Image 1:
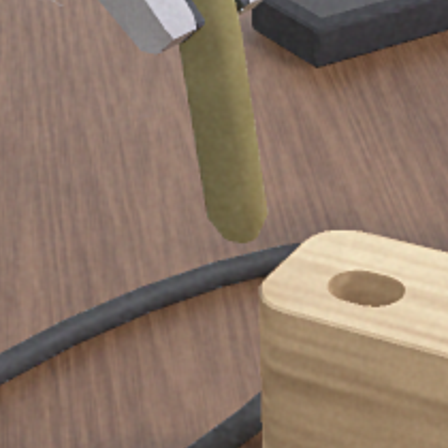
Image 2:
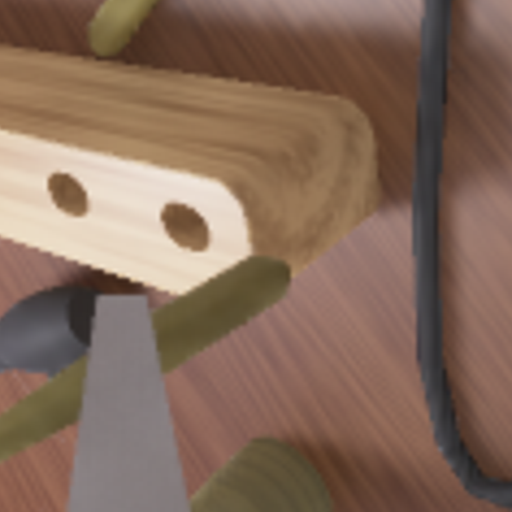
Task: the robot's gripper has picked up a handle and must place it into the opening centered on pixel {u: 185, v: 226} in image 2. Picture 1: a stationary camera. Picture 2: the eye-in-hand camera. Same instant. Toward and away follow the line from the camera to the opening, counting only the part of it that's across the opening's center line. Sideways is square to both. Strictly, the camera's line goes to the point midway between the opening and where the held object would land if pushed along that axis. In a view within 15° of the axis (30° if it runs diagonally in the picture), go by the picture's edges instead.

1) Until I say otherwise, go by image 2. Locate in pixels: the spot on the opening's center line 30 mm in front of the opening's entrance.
(74, 301)

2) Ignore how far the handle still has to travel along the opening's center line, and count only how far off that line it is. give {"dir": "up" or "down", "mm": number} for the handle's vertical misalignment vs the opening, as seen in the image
{"dir": "down", "mm": 15.6}

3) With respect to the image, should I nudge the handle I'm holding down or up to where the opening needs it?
up

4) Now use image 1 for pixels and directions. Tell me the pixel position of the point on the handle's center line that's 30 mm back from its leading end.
(215, 72)

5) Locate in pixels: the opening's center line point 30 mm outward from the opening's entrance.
(367, 113)

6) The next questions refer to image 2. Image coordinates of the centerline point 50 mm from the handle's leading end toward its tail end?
(80, 390)

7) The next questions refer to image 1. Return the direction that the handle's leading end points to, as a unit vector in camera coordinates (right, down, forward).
[0.16, 0.82, 0.55]

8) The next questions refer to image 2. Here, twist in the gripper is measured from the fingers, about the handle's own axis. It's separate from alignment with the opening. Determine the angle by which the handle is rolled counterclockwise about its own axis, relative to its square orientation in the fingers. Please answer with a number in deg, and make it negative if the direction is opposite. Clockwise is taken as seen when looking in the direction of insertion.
+12

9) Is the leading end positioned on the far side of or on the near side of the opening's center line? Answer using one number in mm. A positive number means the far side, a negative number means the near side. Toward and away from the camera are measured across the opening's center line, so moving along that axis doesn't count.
-17.1

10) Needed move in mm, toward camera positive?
-17.1 mm

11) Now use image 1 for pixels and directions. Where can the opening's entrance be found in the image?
(366, 288)

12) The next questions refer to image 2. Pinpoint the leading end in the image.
(276, 270)

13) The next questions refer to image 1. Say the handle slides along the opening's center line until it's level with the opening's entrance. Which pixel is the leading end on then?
(240, 249)

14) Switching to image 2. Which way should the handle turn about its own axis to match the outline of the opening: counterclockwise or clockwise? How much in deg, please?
0 deg

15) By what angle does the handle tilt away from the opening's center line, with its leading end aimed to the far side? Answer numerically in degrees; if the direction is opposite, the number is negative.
+7

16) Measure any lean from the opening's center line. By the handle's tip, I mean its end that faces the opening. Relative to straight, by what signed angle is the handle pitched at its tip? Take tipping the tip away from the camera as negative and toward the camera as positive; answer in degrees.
-7°

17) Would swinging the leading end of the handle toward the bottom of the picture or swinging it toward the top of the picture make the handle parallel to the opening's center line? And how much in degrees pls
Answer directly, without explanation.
up, 4 deg

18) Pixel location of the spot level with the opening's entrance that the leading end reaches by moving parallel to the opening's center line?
(286, 263)

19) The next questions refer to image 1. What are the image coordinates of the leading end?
(240, 234)
